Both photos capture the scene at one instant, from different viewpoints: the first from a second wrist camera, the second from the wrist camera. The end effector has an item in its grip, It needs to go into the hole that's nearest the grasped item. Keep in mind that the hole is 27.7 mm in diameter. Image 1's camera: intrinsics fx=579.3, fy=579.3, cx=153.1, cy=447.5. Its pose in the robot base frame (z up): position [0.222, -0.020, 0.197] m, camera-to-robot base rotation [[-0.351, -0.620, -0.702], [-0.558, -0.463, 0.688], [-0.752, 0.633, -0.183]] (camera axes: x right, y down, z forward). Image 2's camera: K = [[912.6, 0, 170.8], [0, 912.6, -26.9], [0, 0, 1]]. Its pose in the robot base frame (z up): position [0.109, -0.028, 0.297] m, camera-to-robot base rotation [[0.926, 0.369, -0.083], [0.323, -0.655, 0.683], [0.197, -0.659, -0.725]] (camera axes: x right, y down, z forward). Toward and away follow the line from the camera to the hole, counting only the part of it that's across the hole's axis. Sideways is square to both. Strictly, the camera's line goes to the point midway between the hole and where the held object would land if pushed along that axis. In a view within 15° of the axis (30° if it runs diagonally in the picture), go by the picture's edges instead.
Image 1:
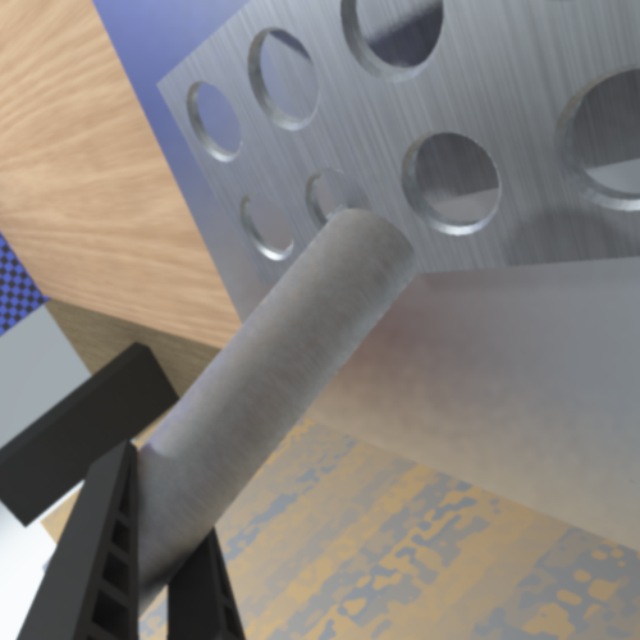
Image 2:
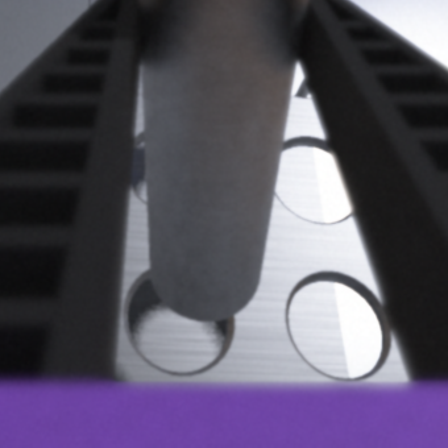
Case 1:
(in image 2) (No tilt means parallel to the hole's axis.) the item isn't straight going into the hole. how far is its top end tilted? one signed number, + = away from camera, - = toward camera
-5°
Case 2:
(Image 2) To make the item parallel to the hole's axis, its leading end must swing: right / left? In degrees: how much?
10 degrees left
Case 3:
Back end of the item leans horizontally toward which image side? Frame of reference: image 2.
Left
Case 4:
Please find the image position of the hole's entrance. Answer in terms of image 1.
(447, 185)
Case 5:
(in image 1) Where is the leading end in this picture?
(371, 248)
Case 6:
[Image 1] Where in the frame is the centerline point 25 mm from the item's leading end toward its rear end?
(314, 317)
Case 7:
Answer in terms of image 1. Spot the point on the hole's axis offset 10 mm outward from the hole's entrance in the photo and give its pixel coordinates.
(423, 204)
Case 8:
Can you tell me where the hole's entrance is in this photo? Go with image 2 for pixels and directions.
(179, 316)
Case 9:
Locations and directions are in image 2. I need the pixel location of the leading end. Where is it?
(205, 266)
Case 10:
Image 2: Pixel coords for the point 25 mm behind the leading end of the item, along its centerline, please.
(208, 217)
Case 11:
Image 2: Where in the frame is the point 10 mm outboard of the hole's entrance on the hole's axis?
(187, 302)
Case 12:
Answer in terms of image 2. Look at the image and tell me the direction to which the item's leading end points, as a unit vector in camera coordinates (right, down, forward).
[0.00, 0.67, 0.74]
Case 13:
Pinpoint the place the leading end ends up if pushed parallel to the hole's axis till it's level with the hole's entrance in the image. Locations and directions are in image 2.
(179, 316)
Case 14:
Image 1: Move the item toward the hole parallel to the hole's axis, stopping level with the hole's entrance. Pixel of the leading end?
(447, 185)
